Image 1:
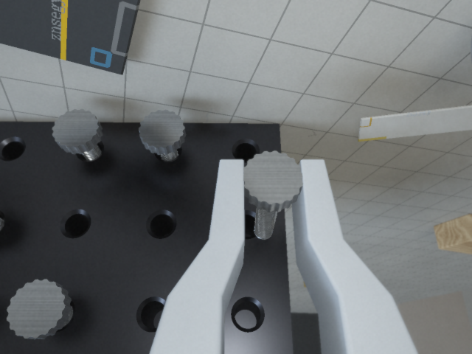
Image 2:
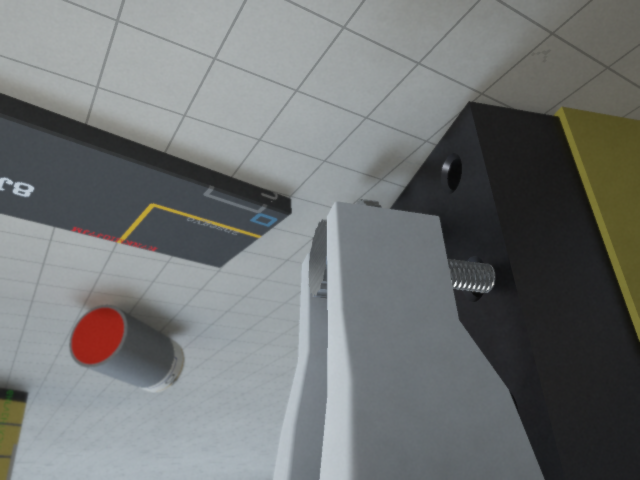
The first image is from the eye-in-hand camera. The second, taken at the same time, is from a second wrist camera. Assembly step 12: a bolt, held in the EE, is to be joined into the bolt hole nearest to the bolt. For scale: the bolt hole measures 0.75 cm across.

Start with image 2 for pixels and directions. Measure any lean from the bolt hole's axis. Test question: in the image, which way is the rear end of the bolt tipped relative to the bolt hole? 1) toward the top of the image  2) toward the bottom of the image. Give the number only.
1
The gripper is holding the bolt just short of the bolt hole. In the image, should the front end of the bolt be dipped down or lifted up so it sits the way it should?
up
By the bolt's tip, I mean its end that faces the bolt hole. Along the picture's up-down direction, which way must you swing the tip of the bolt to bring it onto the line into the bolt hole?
Upward
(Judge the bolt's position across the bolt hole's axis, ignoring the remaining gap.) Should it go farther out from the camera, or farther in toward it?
Farther out from the camera, 5.7 mm.
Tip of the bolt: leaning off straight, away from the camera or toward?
Toward
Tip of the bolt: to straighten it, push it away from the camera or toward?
Away
